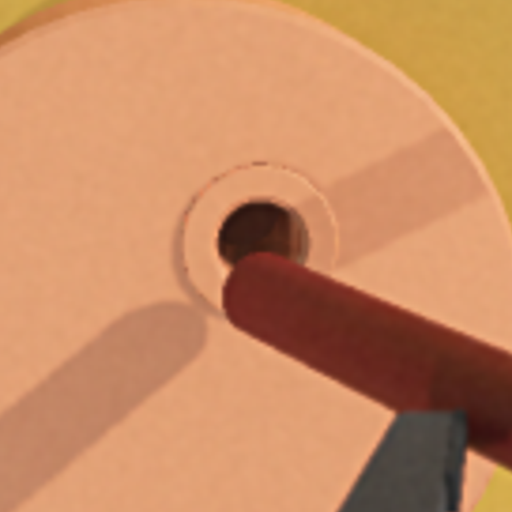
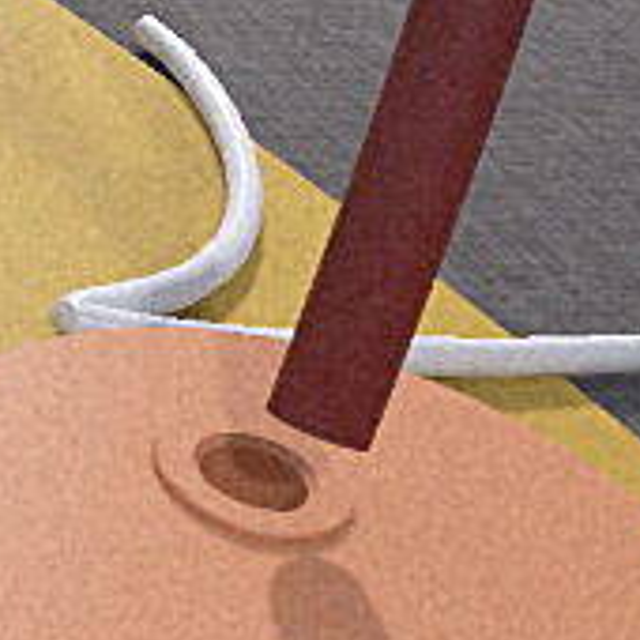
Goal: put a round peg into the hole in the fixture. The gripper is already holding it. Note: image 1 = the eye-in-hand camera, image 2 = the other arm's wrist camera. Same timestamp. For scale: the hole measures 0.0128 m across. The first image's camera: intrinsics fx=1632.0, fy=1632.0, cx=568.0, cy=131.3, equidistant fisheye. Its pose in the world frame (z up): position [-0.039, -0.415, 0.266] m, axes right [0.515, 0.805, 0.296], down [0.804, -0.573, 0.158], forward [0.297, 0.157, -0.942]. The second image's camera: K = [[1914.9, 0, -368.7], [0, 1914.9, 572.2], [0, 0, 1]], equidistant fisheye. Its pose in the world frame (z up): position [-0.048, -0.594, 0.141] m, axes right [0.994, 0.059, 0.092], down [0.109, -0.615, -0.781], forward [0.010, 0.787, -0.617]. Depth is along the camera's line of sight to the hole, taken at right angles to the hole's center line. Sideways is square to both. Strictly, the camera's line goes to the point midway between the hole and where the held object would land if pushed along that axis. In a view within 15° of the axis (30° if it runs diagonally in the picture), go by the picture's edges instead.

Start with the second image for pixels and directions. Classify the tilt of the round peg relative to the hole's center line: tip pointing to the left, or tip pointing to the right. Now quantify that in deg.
Left, 3°
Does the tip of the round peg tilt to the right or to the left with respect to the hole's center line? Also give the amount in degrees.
Left, 3°
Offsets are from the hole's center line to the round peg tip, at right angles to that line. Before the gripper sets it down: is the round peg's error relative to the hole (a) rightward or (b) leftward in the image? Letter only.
a
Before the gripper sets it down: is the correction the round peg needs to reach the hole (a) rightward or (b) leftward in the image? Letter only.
b
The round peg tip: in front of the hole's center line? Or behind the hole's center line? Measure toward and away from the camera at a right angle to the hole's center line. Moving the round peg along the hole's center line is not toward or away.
In front
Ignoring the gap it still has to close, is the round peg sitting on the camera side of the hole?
Yes
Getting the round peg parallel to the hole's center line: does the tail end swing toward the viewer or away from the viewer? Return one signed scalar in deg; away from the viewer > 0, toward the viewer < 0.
-19
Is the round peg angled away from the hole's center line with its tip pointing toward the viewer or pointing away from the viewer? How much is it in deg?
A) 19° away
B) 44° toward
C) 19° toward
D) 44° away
C
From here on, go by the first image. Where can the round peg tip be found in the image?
(260, 293)
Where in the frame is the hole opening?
(260, 244)
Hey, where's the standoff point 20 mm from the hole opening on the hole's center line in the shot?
(277, 277)
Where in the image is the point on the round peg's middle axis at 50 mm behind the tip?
(446, 381)
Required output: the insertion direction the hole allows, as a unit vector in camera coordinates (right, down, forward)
[-0.30, -0.16, 0.94]
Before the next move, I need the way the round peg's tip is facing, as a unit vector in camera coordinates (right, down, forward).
[-0.59, -0.12, 0.79]
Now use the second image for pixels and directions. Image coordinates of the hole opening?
(256, 470)
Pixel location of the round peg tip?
(317, 427)
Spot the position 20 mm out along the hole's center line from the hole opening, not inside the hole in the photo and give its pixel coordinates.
(307, 315)
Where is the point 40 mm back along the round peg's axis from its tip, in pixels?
(447, 75)
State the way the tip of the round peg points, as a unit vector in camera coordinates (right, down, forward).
[-0.27, 0.89, 0.36]
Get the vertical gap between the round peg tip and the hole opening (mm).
8.9 mm
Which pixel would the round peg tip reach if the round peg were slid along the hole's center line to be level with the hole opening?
(294, 494)
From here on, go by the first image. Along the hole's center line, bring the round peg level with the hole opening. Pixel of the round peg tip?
(253, 278)
